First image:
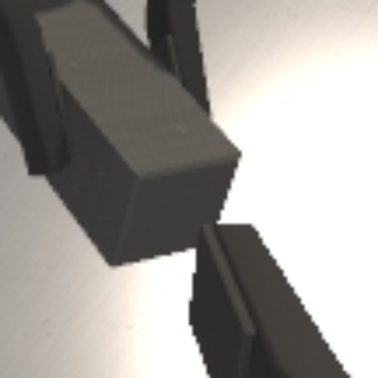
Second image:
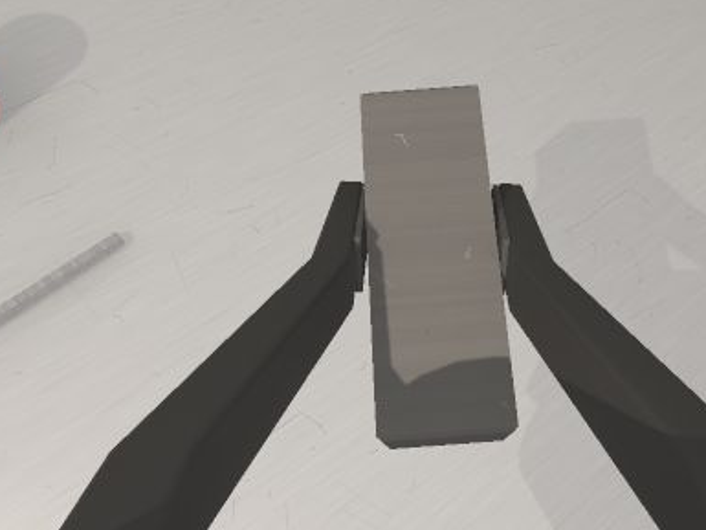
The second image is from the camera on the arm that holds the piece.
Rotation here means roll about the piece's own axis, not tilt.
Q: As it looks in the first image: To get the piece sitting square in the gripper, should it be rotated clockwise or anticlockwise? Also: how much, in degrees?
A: 2.3° anticlockwise
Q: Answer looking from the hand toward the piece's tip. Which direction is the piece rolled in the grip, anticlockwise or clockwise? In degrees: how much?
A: 2.3° anticlockwise
